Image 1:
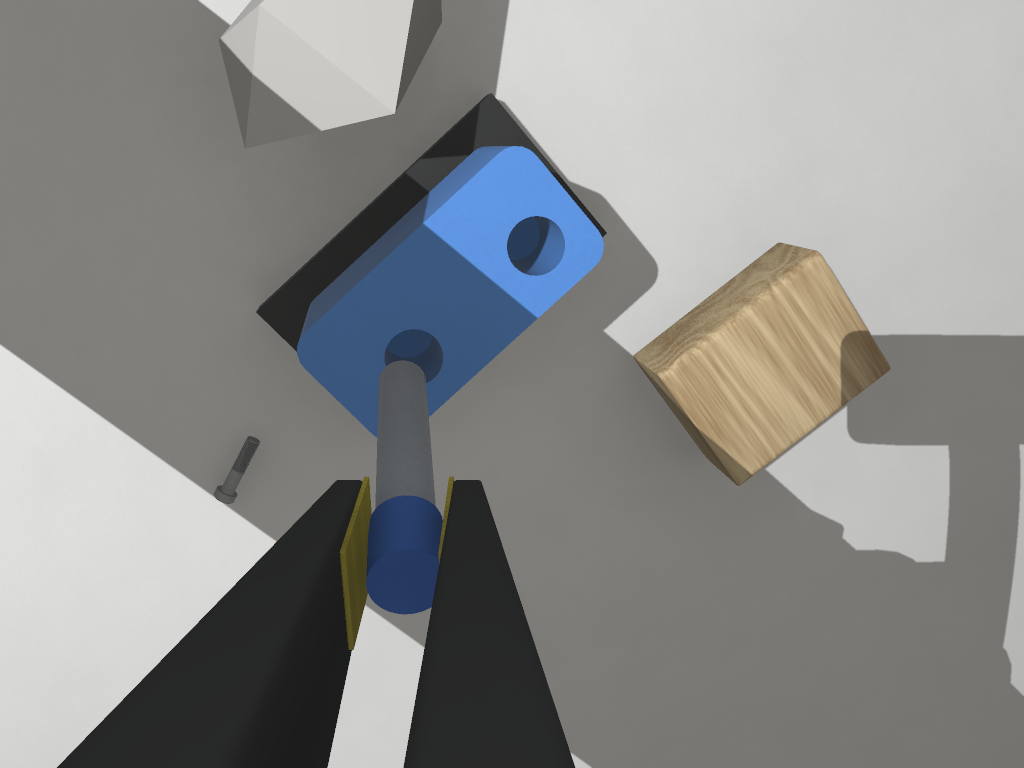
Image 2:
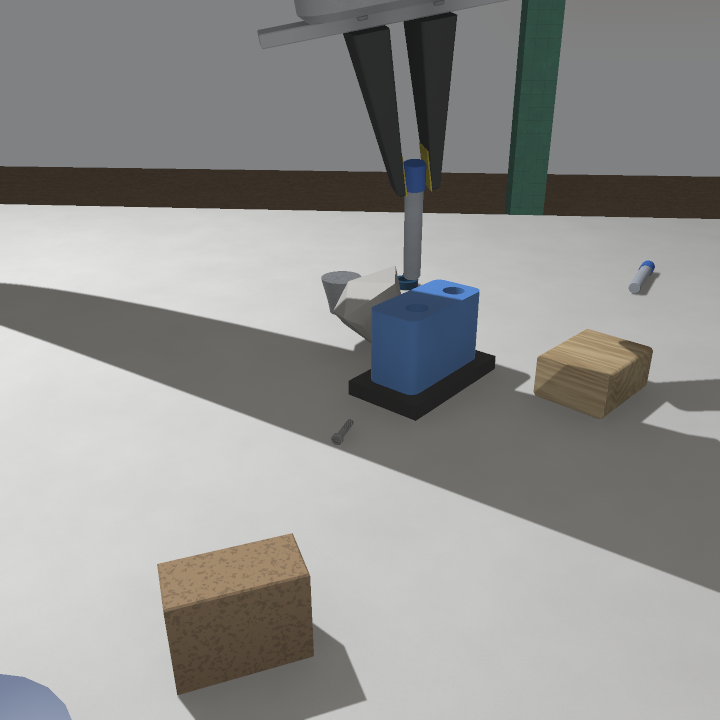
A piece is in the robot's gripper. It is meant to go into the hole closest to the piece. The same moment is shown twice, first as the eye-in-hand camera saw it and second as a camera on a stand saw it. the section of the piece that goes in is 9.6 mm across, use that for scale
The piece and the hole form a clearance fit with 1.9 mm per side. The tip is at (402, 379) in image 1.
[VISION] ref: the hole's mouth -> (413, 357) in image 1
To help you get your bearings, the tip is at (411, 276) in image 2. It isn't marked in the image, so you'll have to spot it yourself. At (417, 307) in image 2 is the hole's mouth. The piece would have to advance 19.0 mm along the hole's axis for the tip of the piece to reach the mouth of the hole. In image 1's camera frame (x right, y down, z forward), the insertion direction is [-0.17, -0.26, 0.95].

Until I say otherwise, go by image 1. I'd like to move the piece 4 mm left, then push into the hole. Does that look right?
Not yet. That move goes the wrong way. Tilt the piece's back end 3° right and 11° up in the image, pivoting on its tip. Move the piece 4 mm right. Then push it straight in.
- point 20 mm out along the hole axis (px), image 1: (419, 380)
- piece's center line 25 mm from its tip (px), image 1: (403, 440)
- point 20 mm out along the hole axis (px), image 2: (418, 274)
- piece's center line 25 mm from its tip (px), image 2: (412, 235)
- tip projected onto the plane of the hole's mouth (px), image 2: (410, 308)
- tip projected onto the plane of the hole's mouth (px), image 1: (398, 358)

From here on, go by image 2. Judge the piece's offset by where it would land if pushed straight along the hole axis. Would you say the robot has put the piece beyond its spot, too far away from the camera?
No

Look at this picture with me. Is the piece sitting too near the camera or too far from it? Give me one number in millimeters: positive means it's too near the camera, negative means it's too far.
+1 mm
